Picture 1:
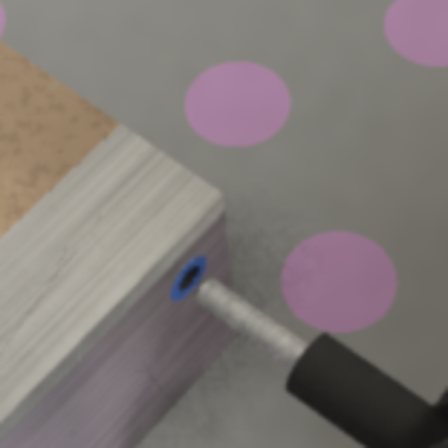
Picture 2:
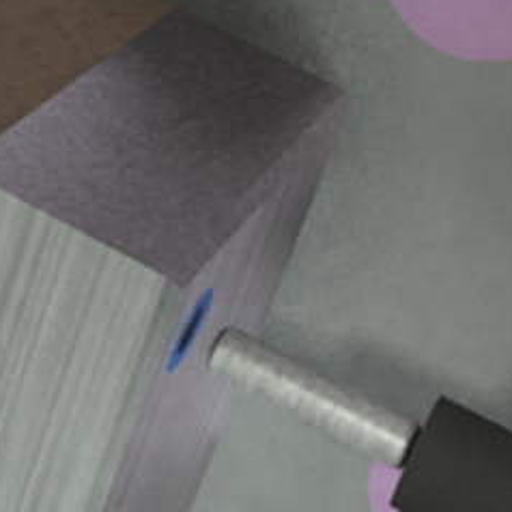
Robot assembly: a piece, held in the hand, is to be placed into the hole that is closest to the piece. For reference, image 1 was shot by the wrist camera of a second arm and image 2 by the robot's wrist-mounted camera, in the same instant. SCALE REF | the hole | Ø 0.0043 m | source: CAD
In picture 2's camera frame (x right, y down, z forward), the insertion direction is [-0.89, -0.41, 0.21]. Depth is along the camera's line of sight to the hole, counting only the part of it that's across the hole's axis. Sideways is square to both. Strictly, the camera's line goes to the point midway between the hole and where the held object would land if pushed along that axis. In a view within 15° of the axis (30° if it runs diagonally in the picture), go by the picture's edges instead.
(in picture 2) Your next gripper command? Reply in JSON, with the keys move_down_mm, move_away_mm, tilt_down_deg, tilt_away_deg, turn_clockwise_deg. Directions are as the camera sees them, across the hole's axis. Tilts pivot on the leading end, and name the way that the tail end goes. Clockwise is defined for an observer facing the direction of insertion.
{"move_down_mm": -0.1, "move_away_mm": 0.0, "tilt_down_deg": 1, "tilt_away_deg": 1, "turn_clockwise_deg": 0}
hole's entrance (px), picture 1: (188, 278)
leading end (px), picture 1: (201, 288)
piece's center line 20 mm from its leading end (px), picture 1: (319, 370)
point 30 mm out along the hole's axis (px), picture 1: (365, 406)
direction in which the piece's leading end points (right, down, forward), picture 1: [-0.78, -0.52, 0.36]
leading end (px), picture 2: (214, 345)
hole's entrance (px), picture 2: (190, 330)
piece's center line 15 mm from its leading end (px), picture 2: (381, 431)
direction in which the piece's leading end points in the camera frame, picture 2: [-0.89, -0.40, 0.22]
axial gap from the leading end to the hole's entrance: 2 mm
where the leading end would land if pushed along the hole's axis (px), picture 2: (189, 331)
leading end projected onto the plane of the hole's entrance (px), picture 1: (188, 278)
